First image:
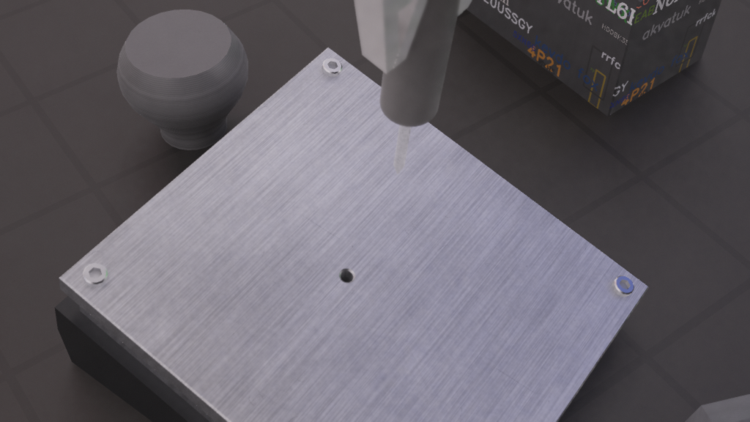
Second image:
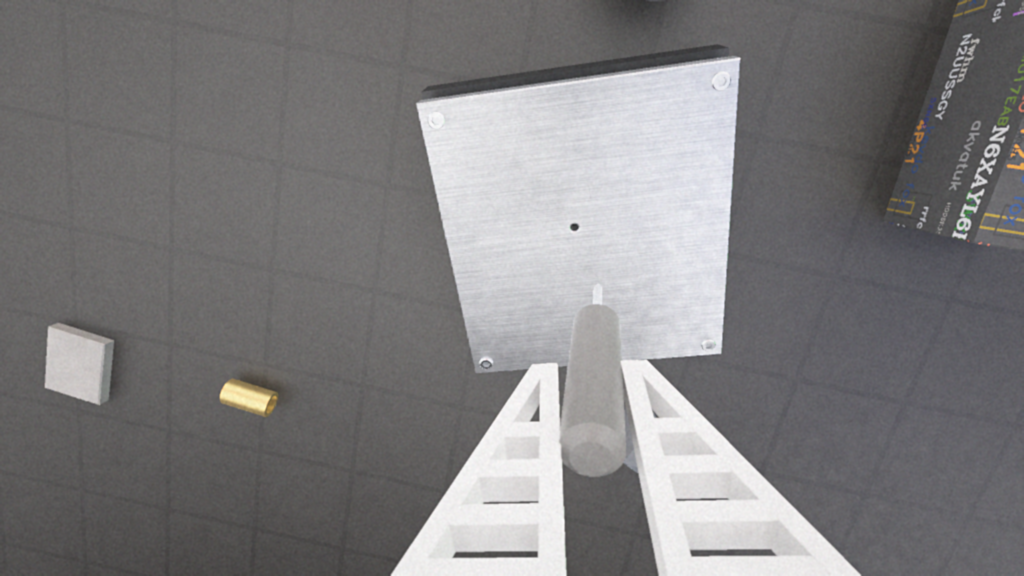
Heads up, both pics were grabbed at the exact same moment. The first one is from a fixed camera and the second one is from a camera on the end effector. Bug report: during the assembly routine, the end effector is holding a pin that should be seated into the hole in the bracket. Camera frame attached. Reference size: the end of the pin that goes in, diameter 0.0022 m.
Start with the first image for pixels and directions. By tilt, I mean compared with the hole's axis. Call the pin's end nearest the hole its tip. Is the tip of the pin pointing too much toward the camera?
No
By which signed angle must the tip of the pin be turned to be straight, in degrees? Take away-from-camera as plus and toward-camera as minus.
-3.6°
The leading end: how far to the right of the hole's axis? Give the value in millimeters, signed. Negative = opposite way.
+1.5
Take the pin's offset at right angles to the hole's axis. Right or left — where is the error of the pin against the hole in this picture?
Right
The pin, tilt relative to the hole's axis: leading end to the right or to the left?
Right
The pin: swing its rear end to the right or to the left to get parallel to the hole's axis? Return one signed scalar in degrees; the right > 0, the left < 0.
+7.6
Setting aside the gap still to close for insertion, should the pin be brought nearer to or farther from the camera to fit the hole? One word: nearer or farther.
nearer
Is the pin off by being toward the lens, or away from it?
Away from the lens, 4.1 mm.
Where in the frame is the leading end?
[397, 173]
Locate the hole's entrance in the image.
[347, 275]
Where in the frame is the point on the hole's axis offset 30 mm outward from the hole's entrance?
[374, 211]
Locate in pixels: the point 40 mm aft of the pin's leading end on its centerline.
[418, 46]
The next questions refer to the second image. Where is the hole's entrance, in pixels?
[574, 228]
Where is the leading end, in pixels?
[598, 283]
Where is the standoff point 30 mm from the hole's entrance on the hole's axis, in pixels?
[579, 268]
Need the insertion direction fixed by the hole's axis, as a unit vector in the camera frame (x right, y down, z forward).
[0.05, -0.49, 0.87]
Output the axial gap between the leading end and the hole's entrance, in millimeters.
40.0 mm
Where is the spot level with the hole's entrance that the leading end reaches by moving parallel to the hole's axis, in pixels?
[587, 226]
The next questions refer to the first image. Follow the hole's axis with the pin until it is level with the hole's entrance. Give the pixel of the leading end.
[358, 264]
